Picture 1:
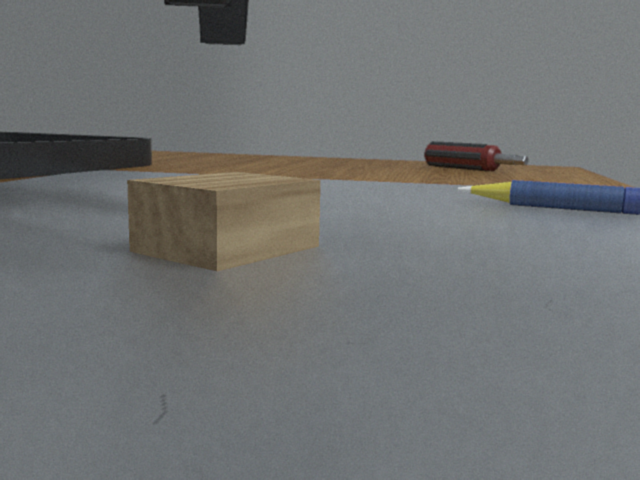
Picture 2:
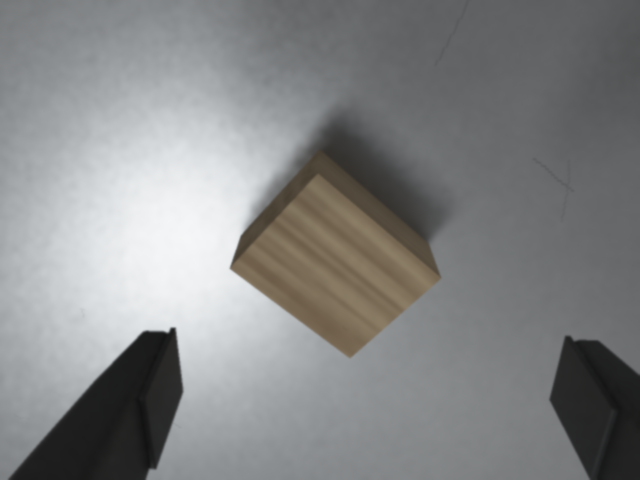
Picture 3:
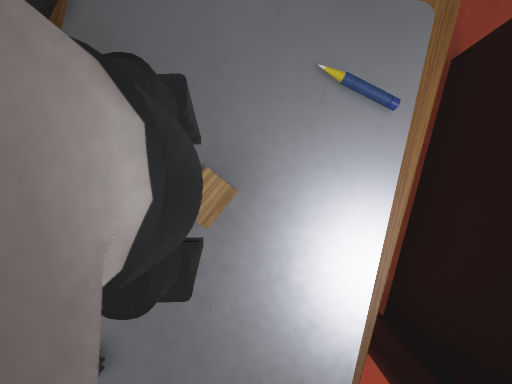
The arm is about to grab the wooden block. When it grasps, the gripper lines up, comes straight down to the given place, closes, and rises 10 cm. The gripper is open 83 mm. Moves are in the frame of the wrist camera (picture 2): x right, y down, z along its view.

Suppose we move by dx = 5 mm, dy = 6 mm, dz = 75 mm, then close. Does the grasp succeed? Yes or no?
No
